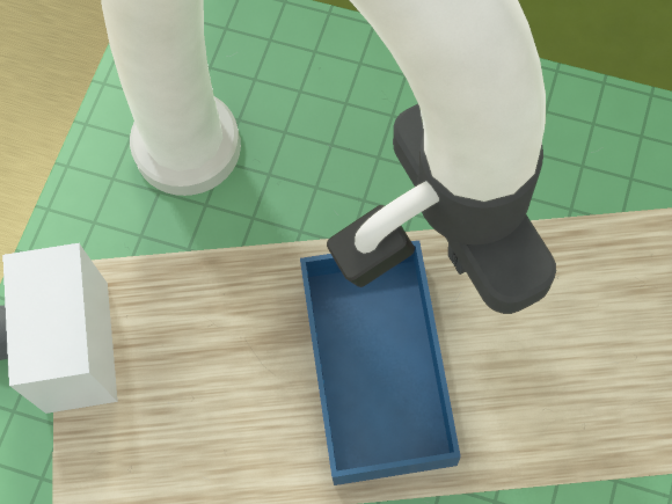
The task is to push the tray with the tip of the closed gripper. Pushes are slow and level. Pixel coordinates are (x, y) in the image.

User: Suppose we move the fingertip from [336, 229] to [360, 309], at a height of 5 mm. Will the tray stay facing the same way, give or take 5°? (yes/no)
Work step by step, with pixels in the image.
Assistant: In the image, it goes mostly down.
The center of mass is at [377, 362].
The push's line passes through the center of mass.
Pushing down, through the center of mass, slides it with almost no turn.
Answer: yes
